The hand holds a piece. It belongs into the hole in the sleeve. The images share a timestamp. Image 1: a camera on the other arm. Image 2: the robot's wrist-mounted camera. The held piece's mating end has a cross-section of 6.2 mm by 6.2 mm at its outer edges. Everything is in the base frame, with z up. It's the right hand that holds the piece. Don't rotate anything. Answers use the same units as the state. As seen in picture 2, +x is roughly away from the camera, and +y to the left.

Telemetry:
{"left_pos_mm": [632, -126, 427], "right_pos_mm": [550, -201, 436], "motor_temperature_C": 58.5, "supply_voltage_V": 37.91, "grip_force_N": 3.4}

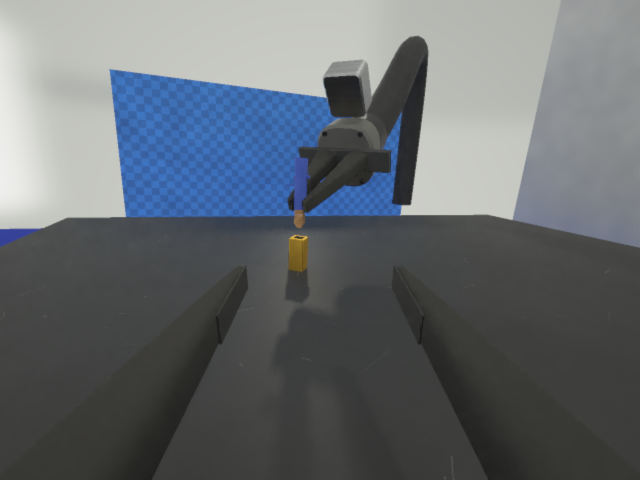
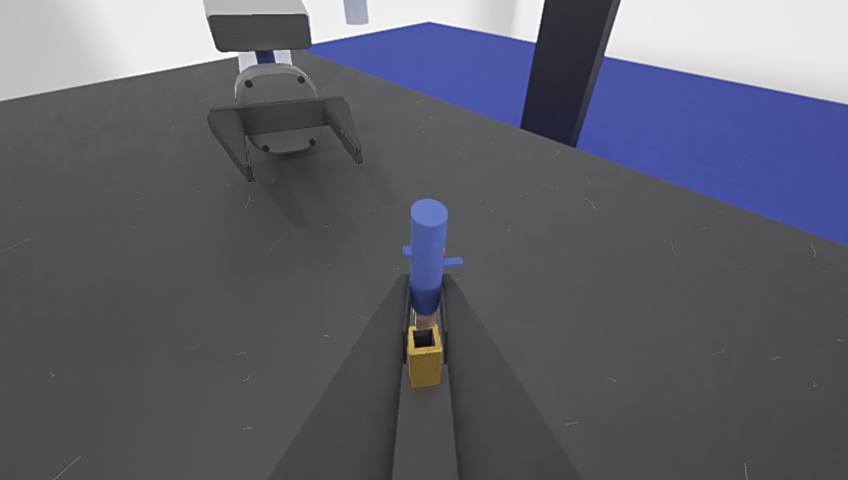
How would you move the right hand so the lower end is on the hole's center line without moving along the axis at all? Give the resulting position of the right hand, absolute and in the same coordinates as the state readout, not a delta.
[550, -201, 436]
